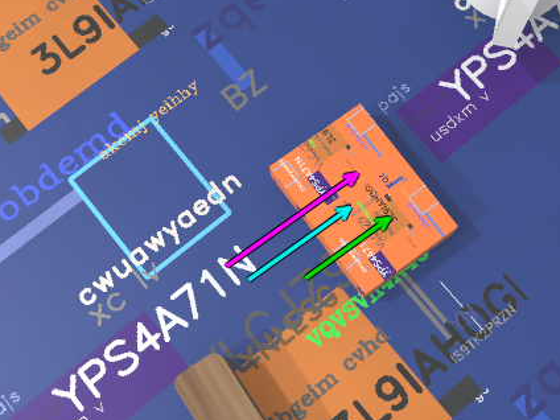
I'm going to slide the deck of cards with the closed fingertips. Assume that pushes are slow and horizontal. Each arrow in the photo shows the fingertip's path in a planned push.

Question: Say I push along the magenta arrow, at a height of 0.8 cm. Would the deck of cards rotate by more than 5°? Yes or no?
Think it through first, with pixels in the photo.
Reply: The push goes from (227, 265) to (356, 174).
In the photo, it goes mostly right.
The center of mass is at (361, 200).
The push's line passes above the center of mass.
Pushing right, above the center of mass, turns it clockwise.
Answer: Yes
